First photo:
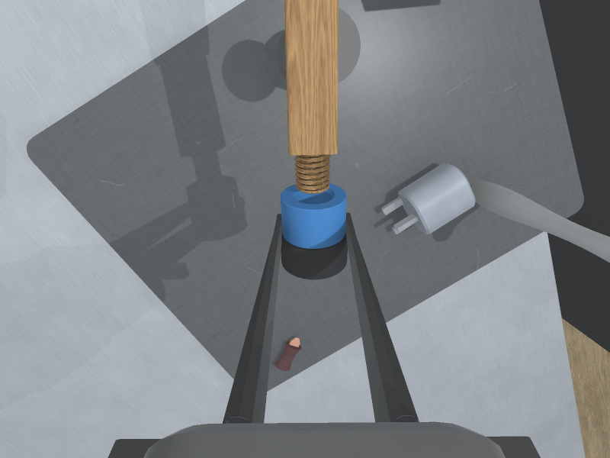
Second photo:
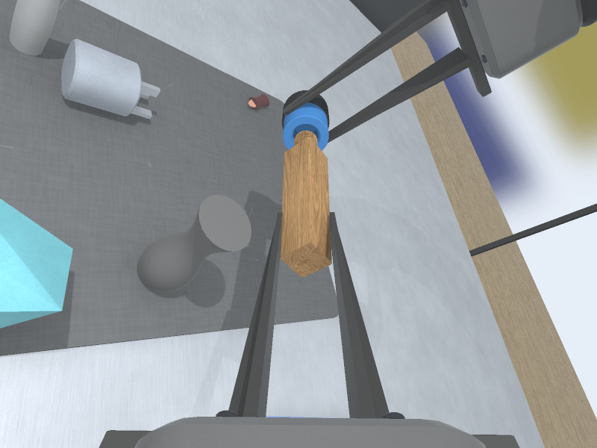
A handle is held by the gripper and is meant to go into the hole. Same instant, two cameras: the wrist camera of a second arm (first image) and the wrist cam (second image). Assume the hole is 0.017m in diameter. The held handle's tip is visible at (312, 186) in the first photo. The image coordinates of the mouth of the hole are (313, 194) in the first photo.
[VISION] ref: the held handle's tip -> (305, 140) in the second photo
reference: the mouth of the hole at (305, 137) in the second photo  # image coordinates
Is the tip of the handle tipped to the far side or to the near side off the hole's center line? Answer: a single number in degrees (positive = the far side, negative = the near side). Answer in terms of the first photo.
0
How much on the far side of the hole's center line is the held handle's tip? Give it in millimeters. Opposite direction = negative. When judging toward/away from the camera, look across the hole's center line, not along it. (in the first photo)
0
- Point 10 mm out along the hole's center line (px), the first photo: (313, 174)
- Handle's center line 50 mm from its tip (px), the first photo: (311, 69)
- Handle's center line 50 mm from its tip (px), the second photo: (305, 186)
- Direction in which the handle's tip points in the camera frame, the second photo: [0.01, -0.68, 0.73]
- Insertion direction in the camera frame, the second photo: [0.01, -0.68, 0.73]
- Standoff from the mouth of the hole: 4 mm
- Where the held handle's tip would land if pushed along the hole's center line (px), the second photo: (305, 137)
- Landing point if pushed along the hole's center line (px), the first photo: (312, 194)
